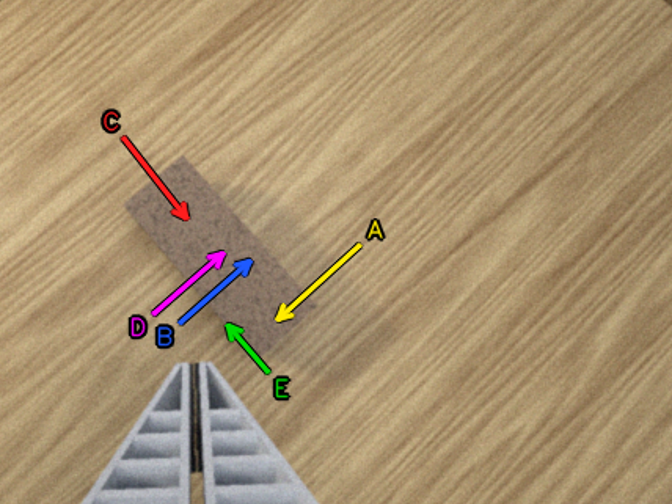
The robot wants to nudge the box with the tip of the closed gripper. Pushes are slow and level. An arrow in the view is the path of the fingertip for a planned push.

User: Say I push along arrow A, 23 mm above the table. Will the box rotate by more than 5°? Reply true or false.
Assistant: true
